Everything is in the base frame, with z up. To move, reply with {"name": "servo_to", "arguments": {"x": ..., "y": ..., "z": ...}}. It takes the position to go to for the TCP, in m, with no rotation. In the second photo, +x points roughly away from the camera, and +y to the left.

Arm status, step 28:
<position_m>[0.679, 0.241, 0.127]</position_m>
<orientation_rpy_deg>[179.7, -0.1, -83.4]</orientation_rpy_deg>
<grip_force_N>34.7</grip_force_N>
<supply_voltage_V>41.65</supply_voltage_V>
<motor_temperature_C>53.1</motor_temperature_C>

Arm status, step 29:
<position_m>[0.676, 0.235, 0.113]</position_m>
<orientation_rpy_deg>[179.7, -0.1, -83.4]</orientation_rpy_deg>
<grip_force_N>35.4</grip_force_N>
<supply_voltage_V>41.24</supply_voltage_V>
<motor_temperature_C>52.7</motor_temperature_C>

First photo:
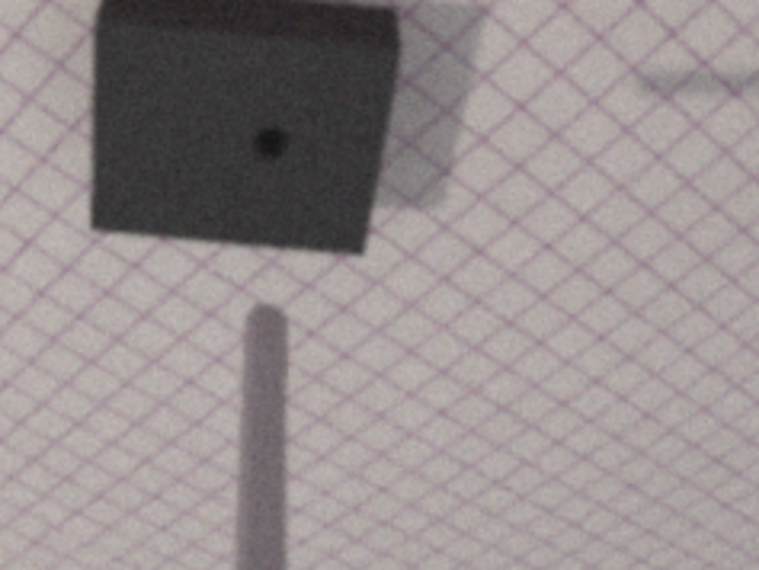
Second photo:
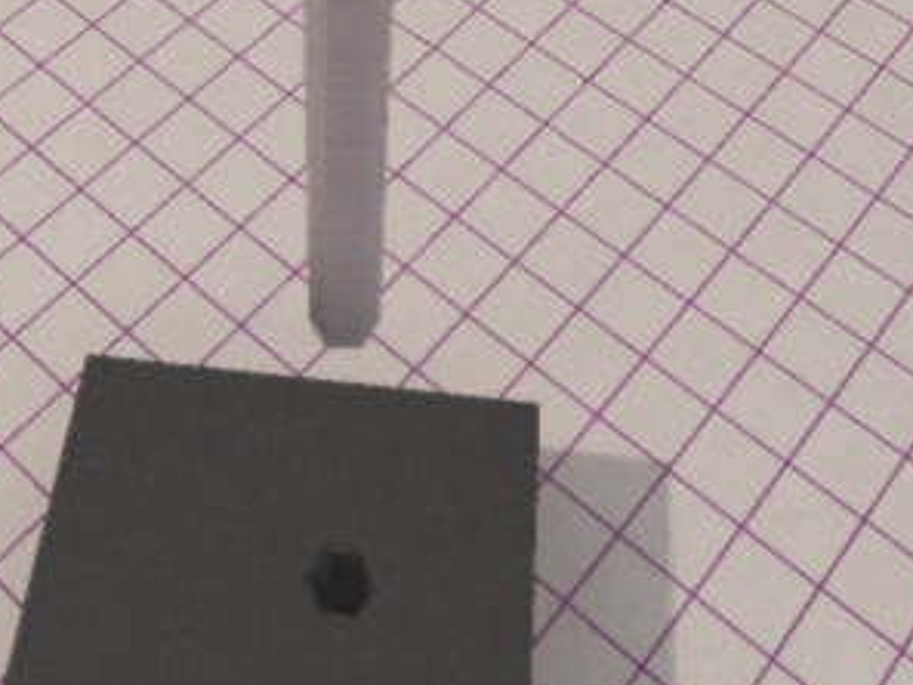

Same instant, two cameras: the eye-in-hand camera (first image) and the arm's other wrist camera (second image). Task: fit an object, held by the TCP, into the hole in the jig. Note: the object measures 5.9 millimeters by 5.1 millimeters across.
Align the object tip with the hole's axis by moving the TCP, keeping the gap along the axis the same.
{"name": "servo_to", "arguments": {"x": 0.673, "y": 0.235, "z": 0.113}}
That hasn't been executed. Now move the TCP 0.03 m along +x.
{"name": "servo_to", "arguments": {"x": 0.706, "y": 0.235, "z": 0.113}}
